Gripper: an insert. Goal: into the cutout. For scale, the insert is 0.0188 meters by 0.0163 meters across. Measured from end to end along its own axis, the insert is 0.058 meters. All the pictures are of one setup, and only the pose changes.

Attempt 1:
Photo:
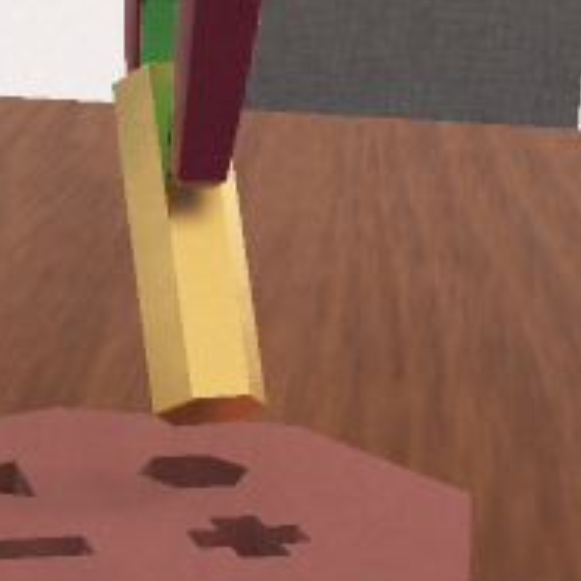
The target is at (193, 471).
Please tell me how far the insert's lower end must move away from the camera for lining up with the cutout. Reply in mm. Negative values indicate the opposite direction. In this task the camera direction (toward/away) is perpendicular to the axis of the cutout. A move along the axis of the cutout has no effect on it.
5.8
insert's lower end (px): (210, 412)
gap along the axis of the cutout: 12.0 mm

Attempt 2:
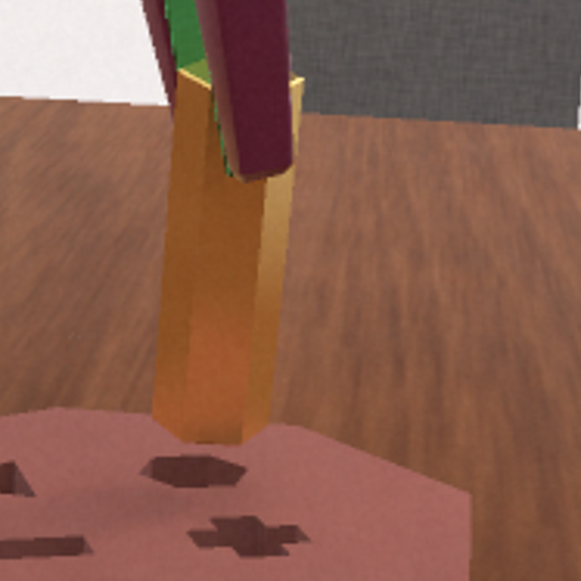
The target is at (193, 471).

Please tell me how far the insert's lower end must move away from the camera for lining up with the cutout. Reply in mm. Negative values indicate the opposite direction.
9.5
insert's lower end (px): (209, 423)
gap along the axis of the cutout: 11.3 mm

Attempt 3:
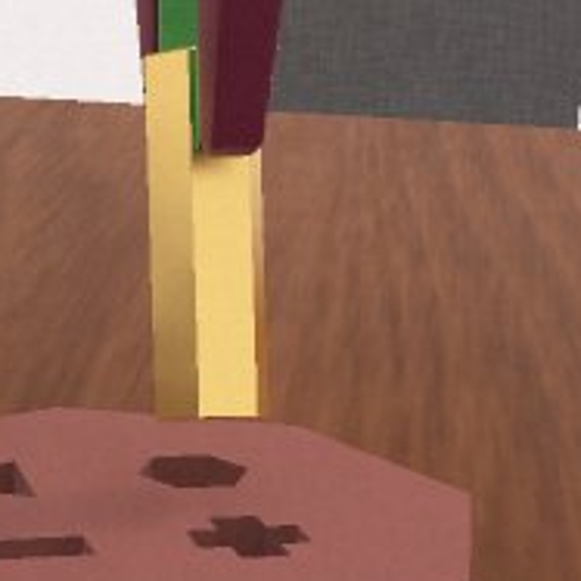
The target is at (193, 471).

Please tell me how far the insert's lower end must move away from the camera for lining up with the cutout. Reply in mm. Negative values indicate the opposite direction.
11.9
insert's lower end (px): (212, 419)
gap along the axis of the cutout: 12.7 mm

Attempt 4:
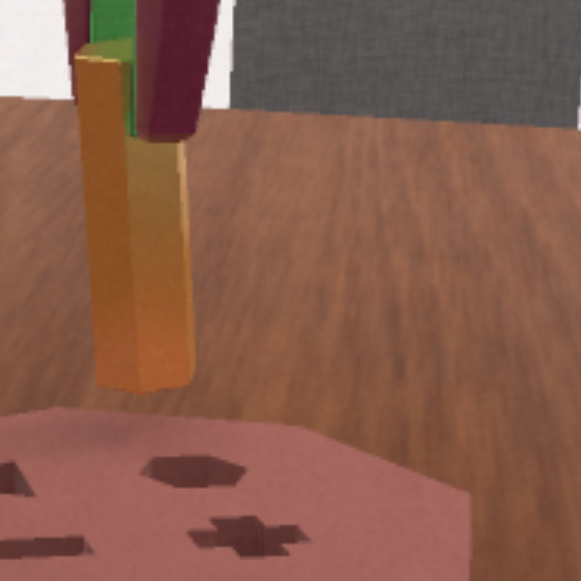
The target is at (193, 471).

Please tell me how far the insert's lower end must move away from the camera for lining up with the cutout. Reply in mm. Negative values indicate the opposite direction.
-24.1
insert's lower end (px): (147, 376)
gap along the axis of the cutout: 9.1 mm

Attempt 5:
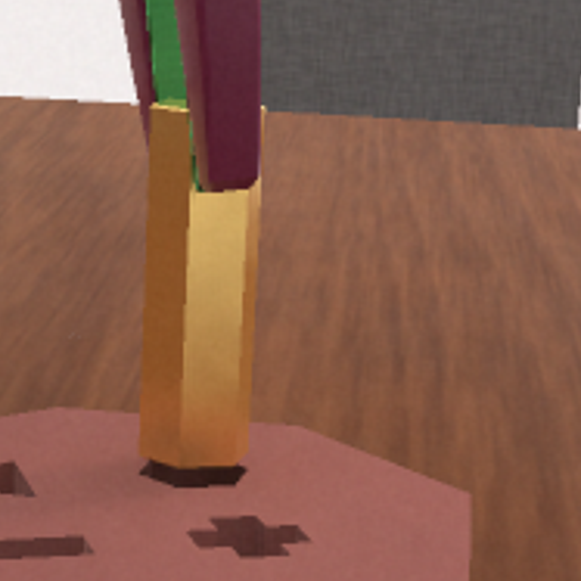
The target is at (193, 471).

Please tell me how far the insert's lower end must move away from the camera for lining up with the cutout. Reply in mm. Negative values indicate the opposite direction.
0.0
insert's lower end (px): (193, 455)
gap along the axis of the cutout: 2.8 mm

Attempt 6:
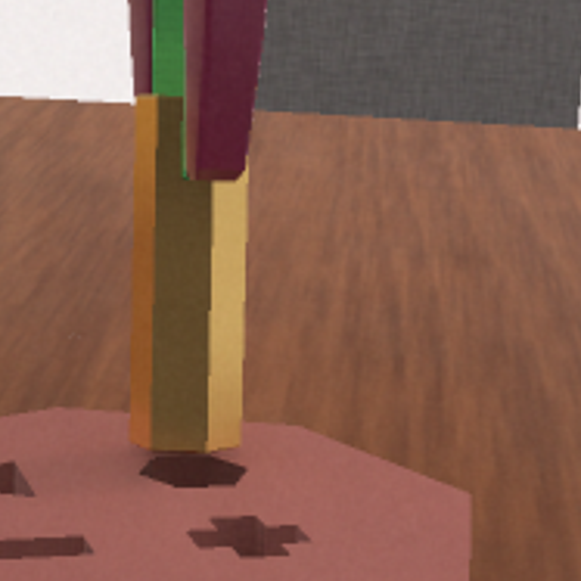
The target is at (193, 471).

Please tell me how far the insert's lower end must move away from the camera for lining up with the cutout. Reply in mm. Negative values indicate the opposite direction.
-4.7
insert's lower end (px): (184, 445)
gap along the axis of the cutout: 2.9 mm

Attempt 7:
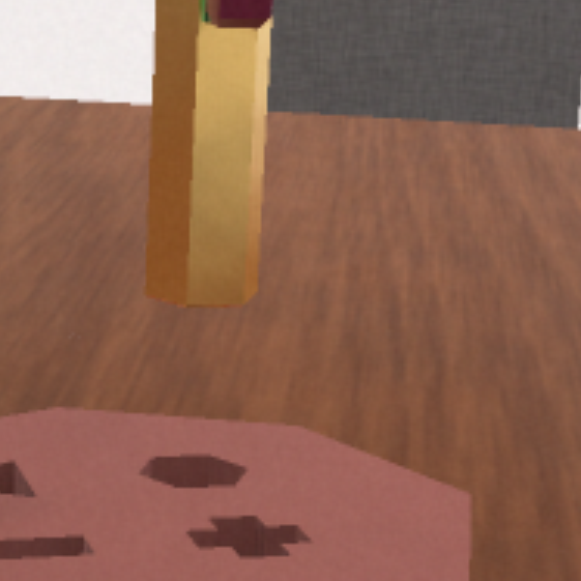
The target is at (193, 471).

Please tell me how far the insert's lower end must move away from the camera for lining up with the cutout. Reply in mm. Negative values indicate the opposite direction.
0.0
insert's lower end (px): (201, 295)
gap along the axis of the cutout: 30.0 mm

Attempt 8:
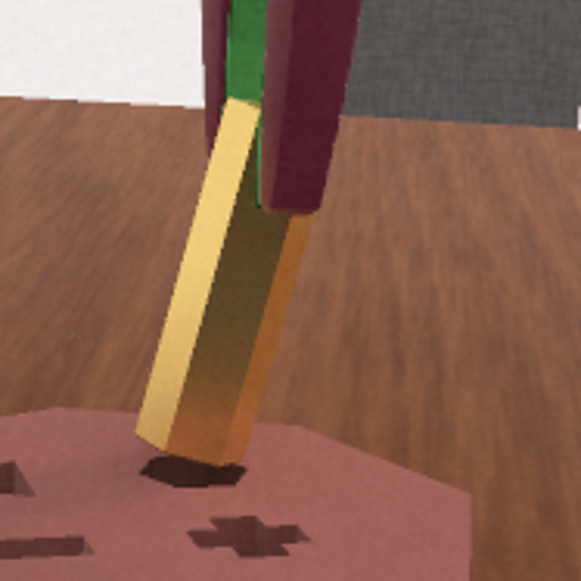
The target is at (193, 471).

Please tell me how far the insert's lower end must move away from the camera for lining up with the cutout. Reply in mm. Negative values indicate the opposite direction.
-3.0
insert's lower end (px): (188, 449)
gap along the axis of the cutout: 2.9 mm
